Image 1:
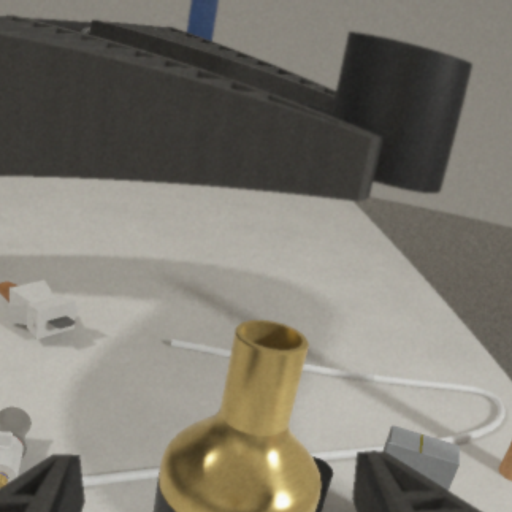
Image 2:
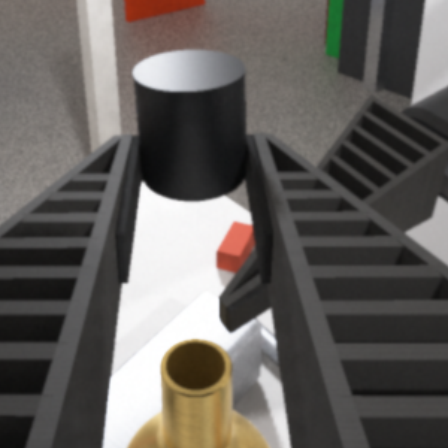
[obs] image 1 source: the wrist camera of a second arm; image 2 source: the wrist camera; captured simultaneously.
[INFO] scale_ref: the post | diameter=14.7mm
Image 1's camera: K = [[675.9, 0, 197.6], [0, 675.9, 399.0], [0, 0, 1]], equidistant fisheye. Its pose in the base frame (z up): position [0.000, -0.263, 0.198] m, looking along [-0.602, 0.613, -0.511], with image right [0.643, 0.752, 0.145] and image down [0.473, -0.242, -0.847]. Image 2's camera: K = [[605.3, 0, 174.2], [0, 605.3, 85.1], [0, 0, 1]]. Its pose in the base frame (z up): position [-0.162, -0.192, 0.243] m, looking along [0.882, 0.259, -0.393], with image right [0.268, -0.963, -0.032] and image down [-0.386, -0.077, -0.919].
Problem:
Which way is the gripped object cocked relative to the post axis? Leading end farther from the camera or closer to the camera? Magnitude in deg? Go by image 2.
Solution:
0 degrees
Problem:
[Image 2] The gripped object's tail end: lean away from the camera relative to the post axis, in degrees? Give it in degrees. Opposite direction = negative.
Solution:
0
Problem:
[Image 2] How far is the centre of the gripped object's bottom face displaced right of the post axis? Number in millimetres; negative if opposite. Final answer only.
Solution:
0.6
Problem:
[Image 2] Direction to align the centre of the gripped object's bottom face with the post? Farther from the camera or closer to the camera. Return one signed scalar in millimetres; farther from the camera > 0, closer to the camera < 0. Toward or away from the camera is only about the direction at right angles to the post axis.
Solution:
-13.7
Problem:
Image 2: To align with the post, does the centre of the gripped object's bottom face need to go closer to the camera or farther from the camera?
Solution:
Closer
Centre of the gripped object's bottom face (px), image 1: (381, 175)
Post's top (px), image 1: (272, 335)
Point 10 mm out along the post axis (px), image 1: (282, 288)
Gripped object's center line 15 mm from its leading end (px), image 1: (401, 89)
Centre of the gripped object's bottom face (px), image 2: (193, 173)
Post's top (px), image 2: (195, 364)
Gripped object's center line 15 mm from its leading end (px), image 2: (190, 105)
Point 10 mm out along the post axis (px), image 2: (194, 327)
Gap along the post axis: 36.2 mm
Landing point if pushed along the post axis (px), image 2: (197, 314)
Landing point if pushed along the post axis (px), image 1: (333, 363)
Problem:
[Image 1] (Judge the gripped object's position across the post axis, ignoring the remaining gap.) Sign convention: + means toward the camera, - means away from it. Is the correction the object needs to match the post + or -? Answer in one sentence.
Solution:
The correction is -.
